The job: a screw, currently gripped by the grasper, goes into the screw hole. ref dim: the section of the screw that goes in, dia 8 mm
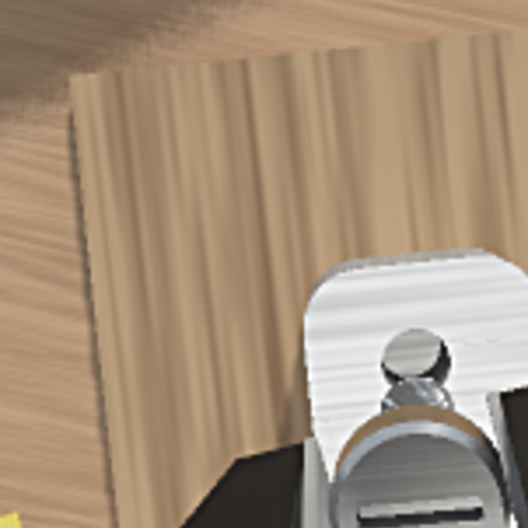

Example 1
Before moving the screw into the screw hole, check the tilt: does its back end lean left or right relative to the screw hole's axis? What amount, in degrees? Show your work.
Tip at (417, 412)
30 mm back along its center line: (419, 504)
If it were straight, that would be at (437, 471)
The difference has a component of 17.0 px left
At about 11.94 px/mm, that's 17.0 / 11.94 = 1.4 mm
Its back end leans asin(1.4 / 30) = 3° that way, so its tip points right
Answer: 3° left
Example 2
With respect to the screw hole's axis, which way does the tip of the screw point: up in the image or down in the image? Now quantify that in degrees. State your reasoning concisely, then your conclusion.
Tip at (417, 412)
30 mm back along its center line: (419, 504)
If it were straight, that would be at (437, 471)
The difference has a component of 33.9 px down in the image
At about 11.85 px/mm, that's 33.9 / 11.85 = 2.9 mm
Its back end leans asin(2.9 / 30) = 6° that way, so its tip points up in the image
Answer: 6° up
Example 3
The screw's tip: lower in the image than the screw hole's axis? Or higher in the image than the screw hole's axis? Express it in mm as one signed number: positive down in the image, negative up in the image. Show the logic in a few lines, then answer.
Tip at (417, 412), screw hole at (416, 363)
Gap along the axis ≈ 23.4 mm
Pushed straight in, it lands at (406, 380)
Its miss has a component of 17.6 px down in the image
Scale that way ≈ 8.39 px/mm
Offset = 17.6 / 8.39 = 2.1 mm
Answer: 2.1
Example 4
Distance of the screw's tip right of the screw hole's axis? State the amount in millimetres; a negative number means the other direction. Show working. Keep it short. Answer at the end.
Tip at (417, 412), screw hole at (416, 363)
Gap along the axis ≈ 23.4 mm
Pushed straight in, it lands at (406, 380)
Its miss has a component of 9.6 px left
Scale that way ≈ 8.43 px/mm
Offset = 9.6 / 8.43 = 1.1 mm
Answer: -1.1
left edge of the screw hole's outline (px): (381, 363)
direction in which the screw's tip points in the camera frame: [0.03, -0.14, 0.99]
